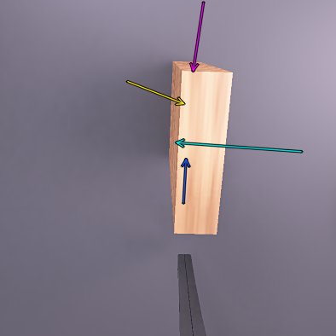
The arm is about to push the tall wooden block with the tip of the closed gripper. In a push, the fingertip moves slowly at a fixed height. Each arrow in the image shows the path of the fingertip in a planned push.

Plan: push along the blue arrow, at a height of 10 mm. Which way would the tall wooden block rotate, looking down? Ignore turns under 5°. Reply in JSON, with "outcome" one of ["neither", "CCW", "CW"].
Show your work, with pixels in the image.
The push goes from (183, 203) to (186, 159).
In the image, it goes mostly up.
The center of mass is at (190, 129). Projected to the push's height, it's at (185, 116).
The push's line passes through the center of mass.
Pushing up, through the center of mass, slides it with almost no turn.
Answer: {"outcome": "neither"}
